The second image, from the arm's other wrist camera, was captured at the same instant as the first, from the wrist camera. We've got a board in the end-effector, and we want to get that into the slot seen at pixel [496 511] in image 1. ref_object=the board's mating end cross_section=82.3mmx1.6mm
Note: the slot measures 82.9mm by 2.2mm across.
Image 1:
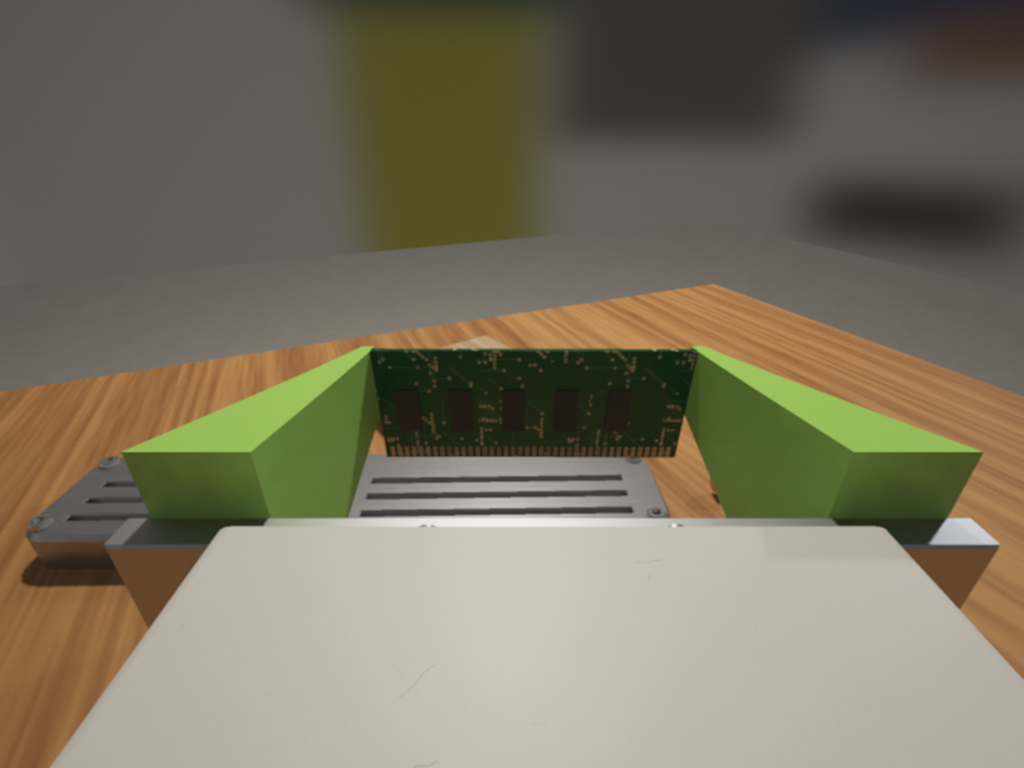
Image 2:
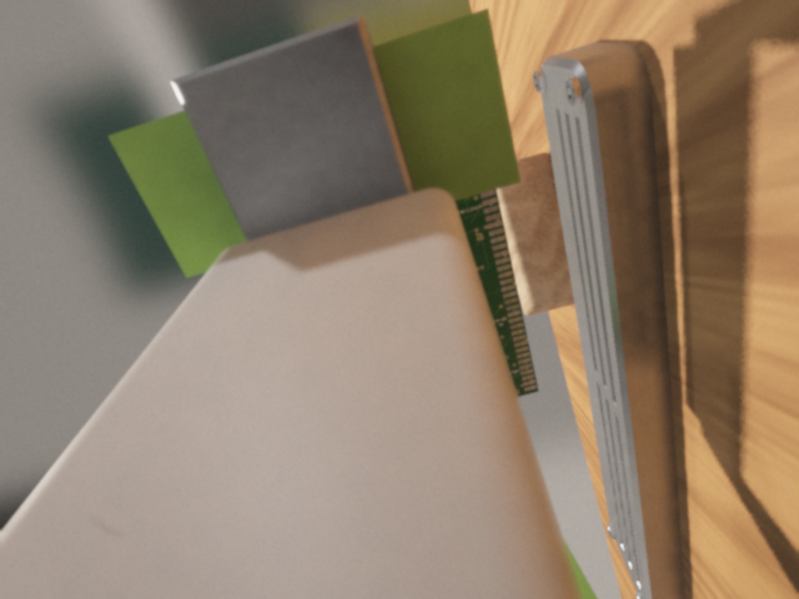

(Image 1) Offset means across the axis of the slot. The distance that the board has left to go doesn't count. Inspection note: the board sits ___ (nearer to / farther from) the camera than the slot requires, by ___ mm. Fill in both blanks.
Farther from, 0.8 mm
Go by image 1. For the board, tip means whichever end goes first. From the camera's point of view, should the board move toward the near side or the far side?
Toward the near side.
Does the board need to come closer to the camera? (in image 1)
Yes.
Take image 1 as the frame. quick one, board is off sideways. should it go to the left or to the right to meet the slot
to the left
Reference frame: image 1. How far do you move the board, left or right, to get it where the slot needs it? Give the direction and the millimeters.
10.0 mm left
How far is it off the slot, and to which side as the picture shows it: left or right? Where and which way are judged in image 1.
10.0 mm to the right
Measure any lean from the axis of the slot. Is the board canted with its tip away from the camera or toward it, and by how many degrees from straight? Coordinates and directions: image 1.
Tip away from the camera, 3°
